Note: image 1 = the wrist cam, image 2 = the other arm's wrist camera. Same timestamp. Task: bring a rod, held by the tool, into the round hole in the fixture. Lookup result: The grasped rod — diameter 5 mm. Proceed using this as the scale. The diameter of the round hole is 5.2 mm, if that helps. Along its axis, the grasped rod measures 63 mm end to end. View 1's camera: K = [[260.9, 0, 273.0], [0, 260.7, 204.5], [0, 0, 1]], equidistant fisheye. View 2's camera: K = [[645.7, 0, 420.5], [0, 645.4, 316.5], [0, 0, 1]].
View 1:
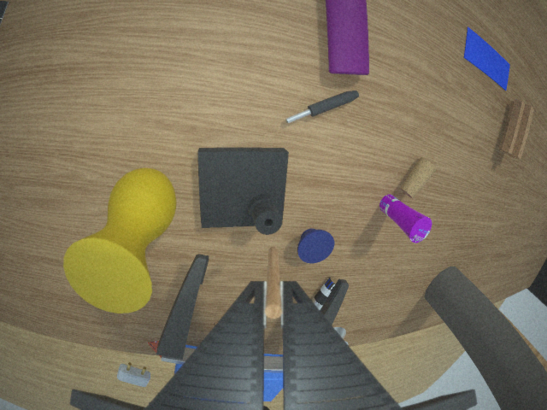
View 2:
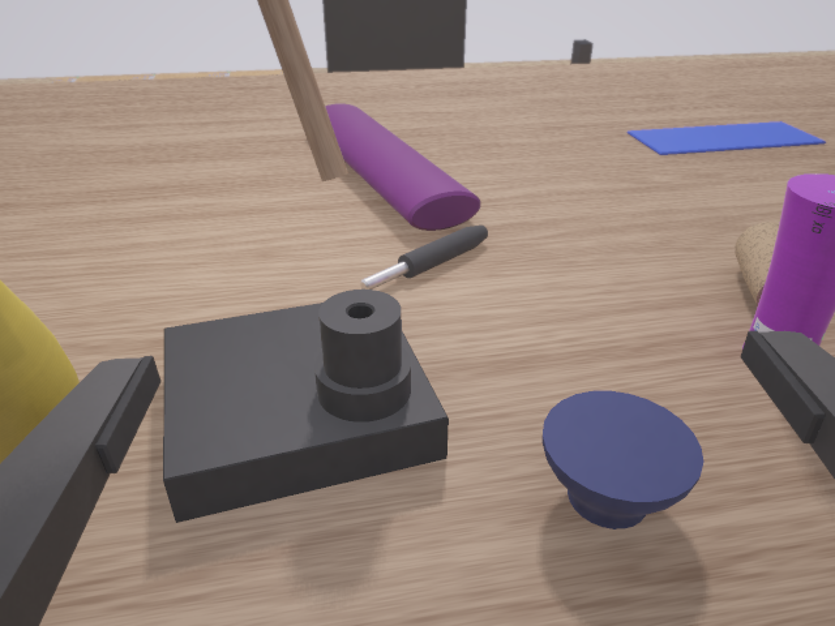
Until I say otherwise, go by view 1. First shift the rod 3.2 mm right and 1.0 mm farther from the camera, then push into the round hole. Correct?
No. Swing the rod's rear end 5° right and 22° farther from the camera, pivoting on its tip. Then make that move, and slide it straight in.
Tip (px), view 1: (273, 251)
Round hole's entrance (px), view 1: (268, 223)
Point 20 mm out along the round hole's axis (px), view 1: (275, 240)
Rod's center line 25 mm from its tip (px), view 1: (273, 267)
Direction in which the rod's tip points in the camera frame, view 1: [0.00, -0.11, 0.99]
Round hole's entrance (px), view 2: (360, 310)
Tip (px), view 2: (335, 177)
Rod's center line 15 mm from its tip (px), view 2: (305, 92)
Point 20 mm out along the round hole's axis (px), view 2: (355, 221)
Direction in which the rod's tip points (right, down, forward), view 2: [0.30, 0.90, 0.32]
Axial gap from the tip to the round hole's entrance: 29.4 mm
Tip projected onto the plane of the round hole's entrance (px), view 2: (344, 313)
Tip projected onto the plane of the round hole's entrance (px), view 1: (263, 223)
